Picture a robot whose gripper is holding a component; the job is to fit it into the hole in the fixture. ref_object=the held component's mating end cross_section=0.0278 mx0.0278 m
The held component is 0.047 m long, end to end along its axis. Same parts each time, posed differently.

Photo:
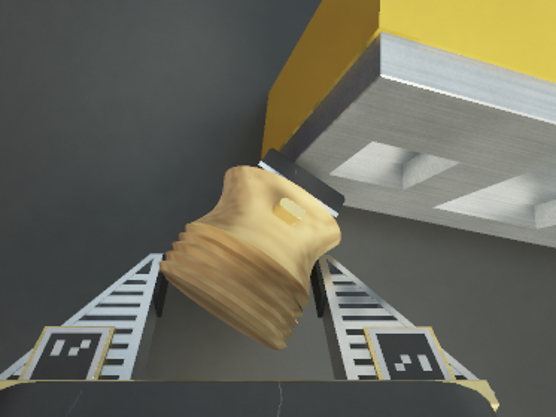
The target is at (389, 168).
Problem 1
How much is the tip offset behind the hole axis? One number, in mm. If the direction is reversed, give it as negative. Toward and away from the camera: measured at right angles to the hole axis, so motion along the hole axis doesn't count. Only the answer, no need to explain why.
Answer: 3.3

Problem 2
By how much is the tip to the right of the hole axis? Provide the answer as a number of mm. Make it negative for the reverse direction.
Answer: -30.1

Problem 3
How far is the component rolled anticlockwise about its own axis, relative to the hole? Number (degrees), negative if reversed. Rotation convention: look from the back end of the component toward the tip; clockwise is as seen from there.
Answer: 1

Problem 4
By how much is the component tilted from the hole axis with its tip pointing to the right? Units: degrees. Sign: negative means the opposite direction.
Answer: 22

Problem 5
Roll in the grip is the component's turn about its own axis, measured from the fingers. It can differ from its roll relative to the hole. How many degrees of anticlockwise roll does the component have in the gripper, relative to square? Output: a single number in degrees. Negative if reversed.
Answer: -15
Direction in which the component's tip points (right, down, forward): [0.51, -0.74, 0.43]
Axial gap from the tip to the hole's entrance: 6.4 mm

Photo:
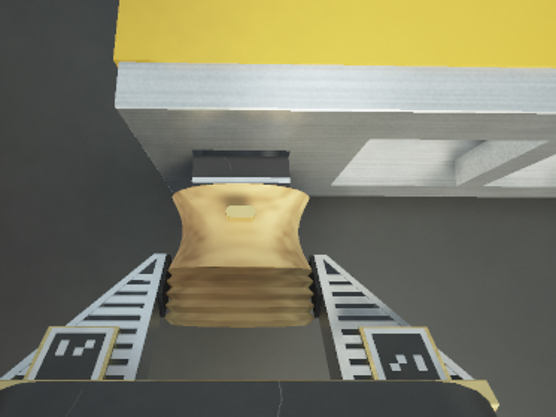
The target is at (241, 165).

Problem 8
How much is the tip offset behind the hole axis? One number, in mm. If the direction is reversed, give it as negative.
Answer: 0.0

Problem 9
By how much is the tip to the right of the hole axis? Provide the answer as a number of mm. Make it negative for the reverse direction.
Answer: 0.0

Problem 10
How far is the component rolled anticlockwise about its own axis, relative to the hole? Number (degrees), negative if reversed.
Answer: 0

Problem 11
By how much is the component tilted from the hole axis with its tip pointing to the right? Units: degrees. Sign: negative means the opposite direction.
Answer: 0

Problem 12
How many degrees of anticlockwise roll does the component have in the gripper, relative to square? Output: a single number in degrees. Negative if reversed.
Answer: 0
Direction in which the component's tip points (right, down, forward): [0.00, -0.96, 0.27]
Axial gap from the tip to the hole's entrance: 1.4 mm

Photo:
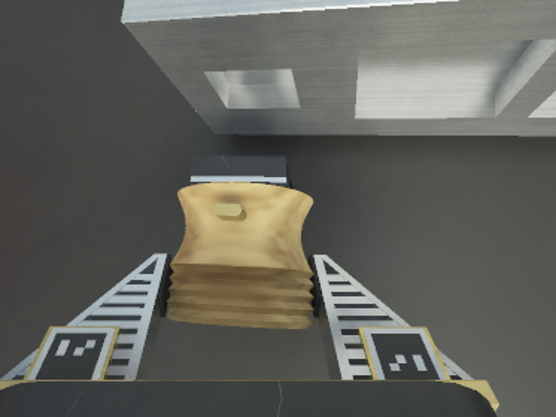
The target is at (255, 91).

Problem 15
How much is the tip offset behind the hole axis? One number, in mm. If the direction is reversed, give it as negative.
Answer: -3.6

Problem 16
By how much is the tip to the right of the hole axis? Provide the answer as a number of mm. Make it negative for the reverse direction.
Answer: -0.3

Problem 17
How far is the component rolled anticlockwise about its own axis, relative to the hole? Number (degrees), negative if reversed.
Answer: -3

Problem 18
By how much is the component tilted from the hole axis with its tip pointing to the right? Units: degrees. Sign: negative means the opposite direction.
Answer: -2

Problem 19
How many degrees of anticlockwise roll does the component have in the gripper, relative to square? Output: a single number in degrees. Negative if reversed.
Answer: 11
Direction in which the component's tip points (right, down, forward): [0.06, -0.96, 0.28]
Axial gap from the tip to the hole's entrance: 29.7 mm

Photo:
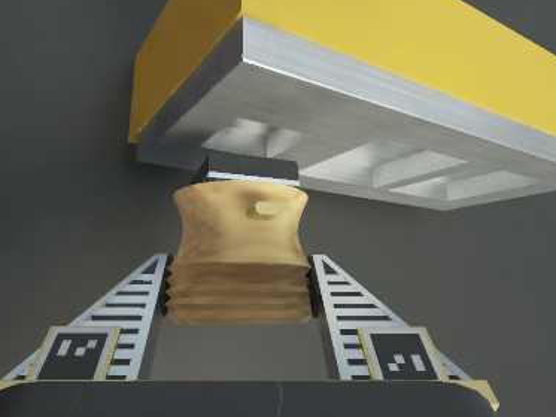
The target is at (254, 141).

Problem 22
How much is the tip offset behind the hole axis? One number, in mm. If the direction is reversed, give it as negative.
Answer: -2.4

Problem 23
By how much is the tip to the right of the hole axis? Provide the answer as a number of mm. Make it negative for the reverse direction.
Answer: -4.4

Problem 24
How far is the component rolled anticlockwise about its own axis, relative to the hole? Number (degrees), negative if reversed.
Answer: 12

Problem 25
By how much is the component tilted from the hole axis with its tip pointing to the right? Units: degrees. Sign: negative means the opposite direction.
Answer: 0

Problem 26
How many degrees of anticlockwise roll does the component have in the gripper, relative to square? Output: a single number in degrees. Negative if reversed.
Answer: -18
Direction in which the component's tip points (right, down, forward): [0.00, -0.95, 0.31]
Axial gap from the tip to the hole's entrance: 10.8 mm

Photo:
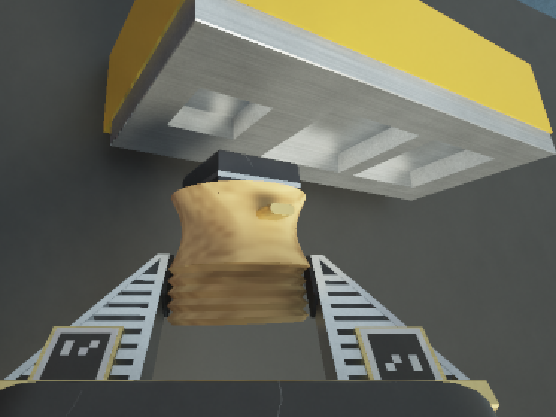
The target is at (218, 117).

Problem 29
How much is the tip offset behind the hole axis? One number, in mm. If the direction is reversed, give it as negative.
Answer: -8.9

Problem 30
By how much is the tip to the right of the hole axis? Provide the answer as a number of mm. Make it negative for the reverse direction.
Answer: 6.3

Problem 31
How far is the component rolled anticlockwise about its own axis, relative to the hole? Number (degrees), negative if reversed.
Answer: 2

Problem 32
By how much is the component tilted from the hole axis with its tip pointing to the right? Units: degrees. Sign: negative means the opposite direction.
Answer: 1

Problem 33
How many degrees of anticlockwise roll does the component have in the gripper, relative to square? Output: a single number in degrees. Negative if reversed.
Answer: -28
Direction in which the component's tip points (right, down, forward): [-0.02, -0.95, 0.31]
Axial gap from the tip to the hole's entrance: 24.5 mm
